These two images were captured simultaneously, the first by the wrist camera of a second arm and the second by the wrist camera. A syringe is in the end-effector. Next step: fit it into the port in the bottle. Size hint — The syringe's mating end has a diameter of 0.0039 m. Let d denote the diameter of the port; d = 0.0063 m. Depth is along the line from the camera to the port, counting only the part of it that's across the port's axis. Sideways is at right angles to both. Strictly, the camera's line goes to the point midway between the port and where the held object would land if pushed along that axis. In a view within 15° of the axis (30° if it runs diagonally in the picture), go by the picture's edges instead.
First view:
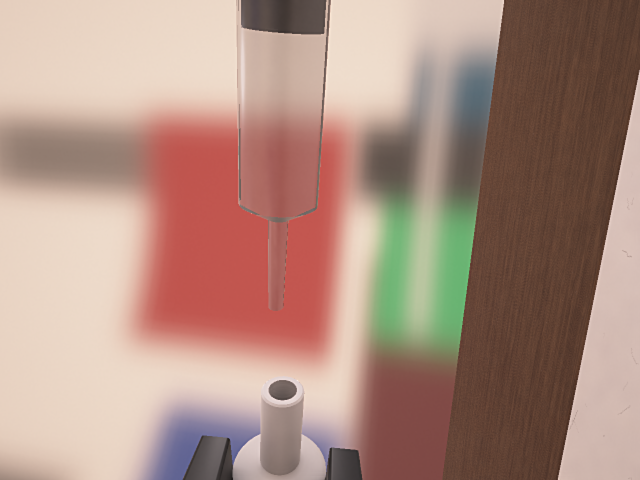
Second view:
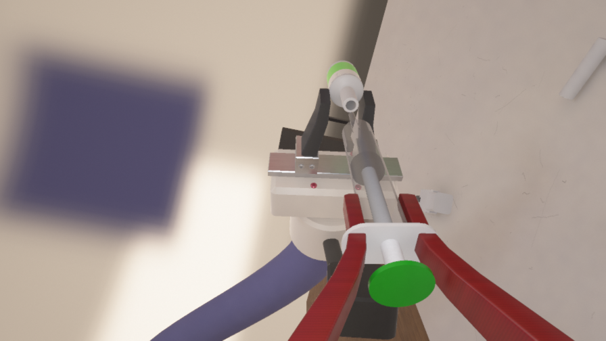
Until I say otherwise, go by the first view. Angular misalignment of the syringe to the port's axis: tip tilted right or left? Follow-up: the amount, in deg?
0°
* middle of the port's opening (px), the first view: (282, 389)
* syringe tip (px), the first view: (275, 306)
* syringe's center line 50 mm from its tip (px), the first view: (282, 43)
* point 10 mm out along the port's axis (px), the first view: (284, 352)
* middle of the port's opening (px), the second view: (350, 105)
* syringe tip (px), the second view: (351, 114)
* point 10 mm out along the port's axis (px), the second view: (352, 112)
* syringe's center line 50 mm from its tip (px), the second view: (365, 162)
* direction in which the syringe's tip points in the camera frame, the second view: [0.00, -0.55, 0.83]
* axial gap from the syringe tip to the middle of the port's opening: 19.5 mm
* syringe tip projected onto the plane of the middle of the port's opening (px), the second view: (347, 101)
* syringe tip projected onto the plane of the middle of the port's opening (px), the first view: (273, 380)
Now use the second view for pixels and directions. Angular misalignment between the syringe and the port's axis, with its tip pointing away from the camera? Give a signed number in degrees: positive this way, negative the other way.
0
